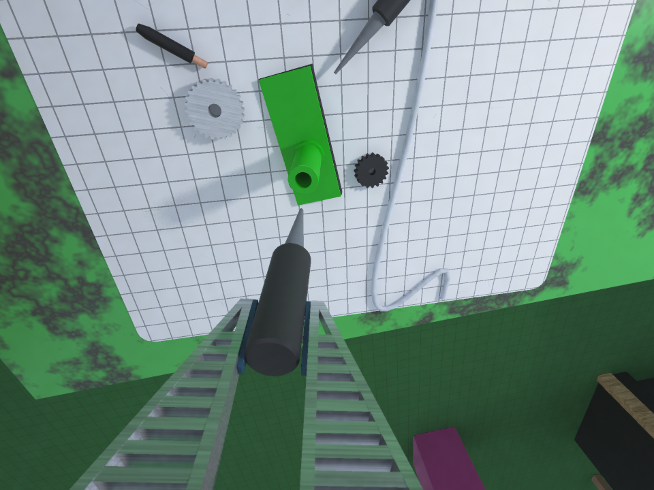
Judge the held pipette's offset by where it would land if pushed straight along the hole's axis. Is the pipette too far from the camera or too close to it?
Too close to the camera, by 6 mm.
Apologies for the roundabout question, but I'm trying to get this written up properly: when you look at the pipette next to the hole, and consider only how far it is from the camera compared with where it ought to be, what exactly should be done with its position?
Move it farther from the camera
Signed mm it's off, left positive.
-3 mm
